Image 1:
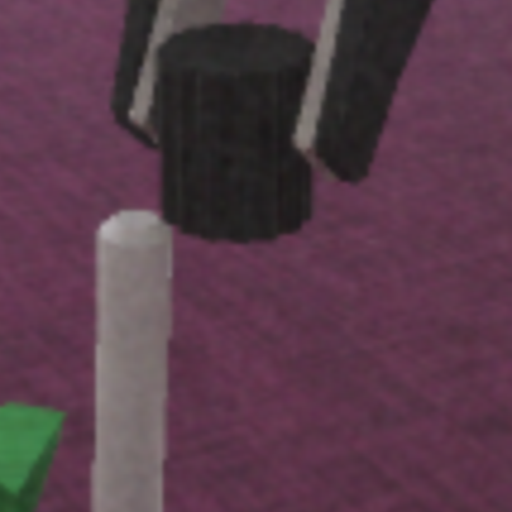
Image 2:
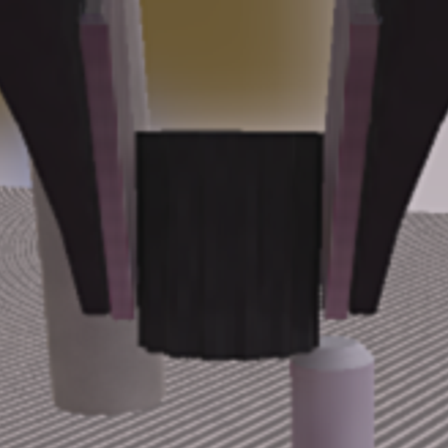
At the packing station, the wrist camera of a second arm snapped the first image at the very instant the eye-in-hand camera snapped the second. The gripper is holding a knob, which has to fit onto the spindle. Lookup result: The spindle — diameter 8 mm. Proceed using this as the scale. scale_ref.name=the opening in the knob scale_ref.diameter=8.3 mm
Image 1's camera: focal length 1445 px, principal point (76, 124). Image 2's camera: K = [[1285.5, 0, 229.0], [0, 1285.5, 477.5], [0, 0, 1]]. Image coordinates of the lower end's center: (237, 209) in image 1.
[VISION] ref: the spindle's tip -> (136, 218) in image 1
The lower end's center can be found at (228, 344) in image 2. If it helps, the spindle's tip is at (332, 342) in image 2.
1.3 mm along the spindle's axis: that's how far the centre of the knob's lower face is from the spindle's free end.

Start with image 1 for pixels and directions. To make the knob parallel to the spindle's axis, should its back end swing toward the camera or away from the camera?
Away
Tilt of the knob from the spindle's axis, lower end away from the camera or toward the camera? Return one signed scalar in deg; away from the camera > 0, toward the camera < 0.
3
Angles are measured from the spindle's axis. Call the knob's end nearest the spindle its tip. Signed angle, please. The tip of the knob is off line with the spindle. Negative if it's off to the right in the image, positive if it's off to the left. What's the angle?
-4°
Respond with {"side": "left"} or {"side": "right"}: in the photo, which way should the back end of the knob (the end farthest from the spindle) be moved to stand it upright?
{"side": "right"}
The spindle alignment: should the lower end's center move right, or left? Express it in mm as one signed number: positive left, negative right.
10.8
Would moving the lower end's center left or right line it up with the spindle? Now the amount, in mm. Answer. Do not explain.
Left, 10.8 mm
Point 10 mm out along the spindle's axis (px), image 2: (331, 235)
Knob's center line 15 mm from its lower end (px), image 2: (229, 173)
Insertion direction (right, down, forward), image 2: [0.03, 0.94, 0.34]
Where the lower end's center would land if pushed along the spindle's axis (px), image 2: (229, 358)
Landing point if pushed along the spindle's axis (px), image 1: (236, 220)
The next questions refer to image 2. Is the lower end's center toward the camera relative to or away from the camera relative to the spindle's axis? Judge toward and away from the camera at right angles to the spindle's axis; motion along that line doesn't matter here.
Toward
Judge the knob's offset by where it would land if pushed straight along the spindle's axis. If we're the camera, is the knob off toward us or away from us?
toward us
